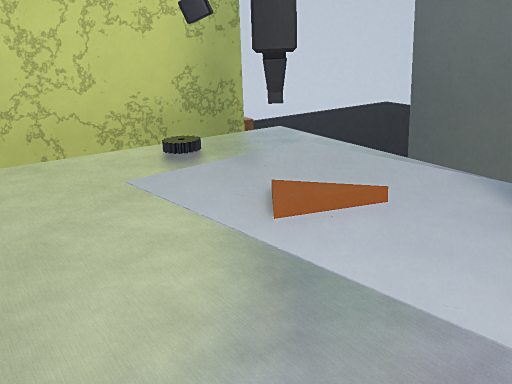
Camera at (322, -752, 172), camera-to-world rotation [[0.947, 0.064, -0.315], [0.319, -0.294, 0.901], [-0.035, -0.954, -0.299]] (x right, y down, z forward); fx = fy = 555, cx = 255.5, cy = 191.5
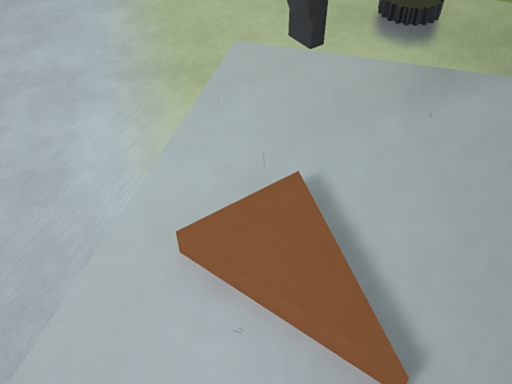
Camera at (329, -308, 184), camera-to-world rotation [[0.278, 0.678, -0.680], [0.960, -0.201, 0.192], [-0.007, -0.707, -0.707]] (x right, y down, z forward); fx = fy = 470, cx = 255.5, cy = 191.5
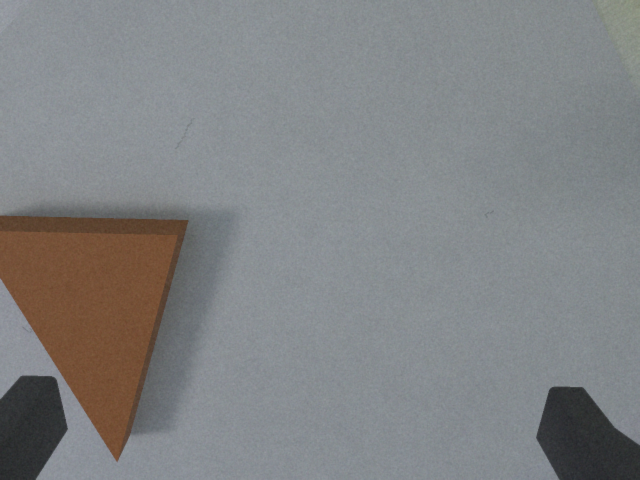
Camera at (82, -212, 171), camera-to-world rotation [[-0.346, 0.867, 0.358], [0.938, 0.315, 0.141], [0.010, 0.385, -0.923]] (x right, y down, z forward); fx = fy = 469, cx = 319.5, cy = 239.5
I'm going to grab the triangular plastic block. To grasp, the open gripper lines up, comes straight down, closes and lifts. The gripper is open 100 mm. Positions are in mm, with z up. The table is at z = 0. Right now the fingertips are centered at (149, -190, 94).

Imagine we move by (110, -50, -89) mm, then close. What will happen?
It's held firmly, and lifts cleanly.

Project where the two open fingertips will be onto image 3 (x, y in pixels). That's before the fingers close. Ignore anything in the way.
(10, 416) and (233, 420)

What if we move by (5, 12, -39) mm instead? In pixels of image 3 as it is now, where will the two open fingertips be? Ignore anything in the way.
(170, 331) and (509, 339)
